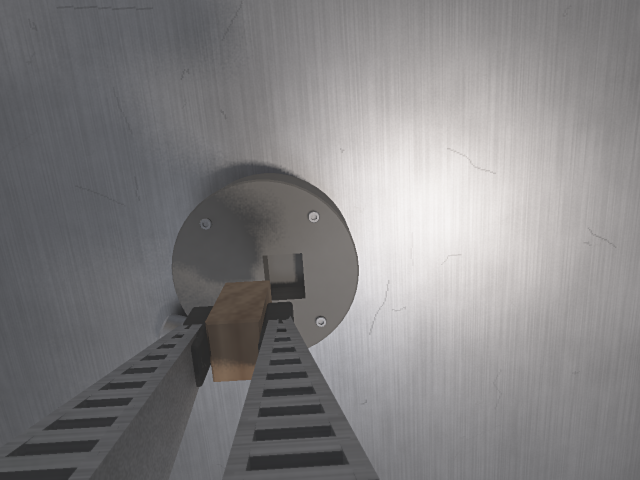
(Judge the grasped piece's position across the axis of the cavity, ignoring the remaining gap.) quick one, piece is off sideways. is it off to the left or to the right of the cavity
to the left
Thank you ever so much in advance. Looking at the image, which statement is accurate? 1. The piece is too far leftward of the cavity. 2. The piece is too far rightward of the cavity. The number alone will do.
1
